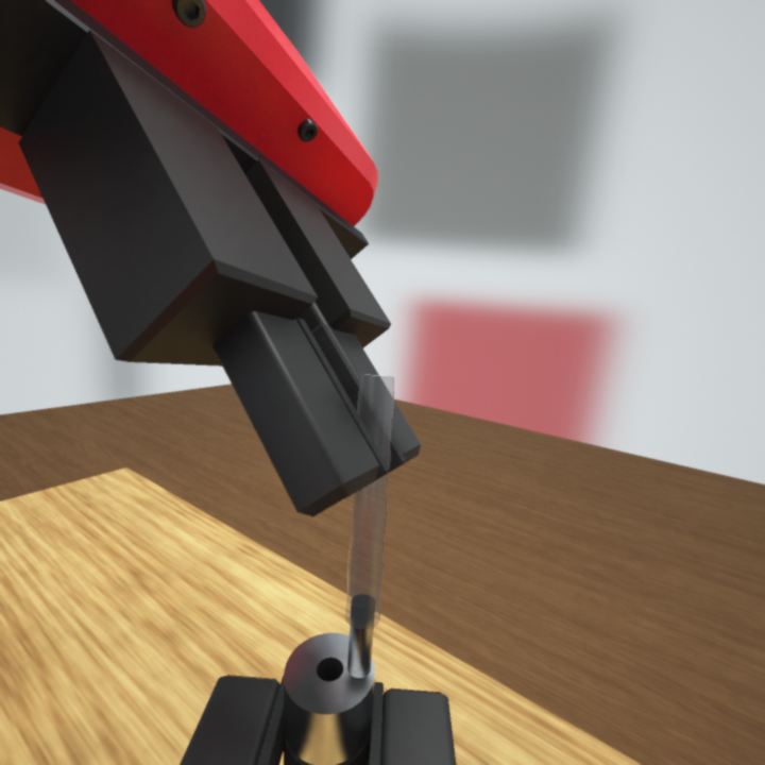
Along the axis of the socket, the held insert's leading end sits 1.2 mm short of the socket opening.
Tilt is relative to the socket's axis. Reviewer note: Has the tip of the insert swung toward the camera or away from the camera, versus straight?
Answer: The tip has swung 9° toward the camera.

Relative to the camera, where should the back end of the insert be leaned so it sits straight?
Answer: Toward the camera

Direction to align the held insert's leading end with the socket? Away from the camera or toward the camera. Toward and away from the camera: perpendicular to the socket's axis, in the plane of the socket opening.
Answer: Away

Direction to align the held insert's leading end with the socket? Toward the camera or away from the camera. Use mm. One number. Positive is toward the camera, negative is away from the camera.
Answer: -1

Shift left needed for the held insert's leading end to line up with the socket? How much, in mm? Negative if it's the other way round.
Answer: 5
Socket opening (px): (330, 669)
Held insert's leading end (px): (359, 669)
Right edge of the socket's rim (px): (343, 669)
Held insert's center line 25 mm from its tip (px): (367, 533)
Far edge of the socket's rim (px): (330, 657)
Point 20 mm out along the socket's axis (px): (333, 572)
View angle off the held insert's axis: 52 degrees
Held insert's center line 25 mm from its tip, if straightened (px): (365, 544)
